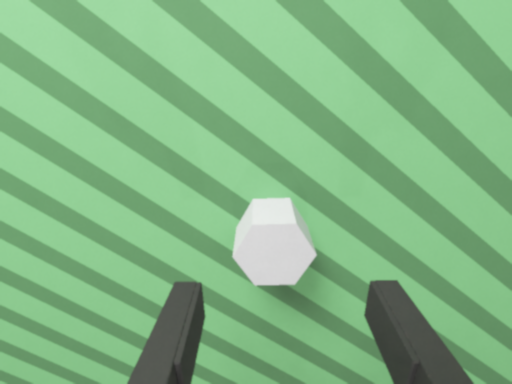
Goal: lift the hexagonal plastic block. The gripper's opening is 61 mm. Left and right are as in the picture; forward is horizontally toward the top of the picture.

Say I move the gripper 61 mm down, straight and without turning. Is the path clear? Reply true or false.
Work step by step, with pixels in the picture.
Path of the gripper's tip: (284, 298) to (275, 221)
Height above the table: 44 mm to -17 mm
After 44 mm, a finger hits the table at (341, 222).
Answer: false
